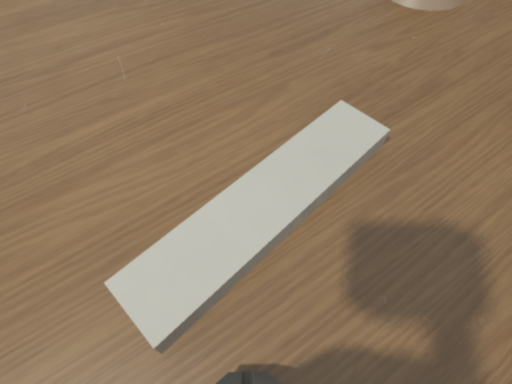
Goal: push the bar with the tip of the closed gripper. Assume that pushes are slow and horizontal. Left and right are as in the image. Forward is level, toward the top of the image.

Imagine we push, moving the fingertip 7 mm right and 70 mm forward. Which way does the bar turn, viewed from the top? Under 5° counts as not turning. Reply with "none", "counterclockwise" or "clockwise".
clockwise

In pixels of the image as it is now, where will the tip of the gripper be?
(265, 195)
